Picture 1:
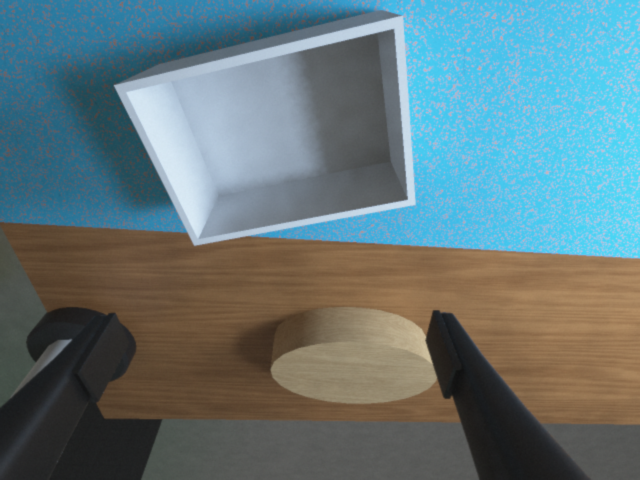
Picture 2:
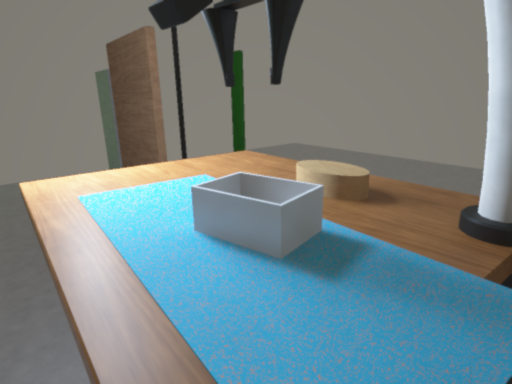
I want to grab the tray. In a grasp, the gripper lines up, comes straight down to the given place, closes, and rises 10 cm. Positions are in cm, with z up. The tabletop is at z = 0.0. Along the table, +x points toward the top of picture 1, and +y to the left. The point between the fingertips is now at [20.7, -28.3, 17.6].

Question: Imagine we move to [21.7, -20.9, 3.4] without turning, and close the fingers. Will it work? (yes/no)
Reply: yes

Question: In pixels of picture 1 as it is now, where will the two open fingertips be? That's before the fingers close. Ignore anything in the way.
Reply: [95, 121] and [233, 121]

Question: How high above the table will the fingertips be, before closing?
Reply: 3.4 cm
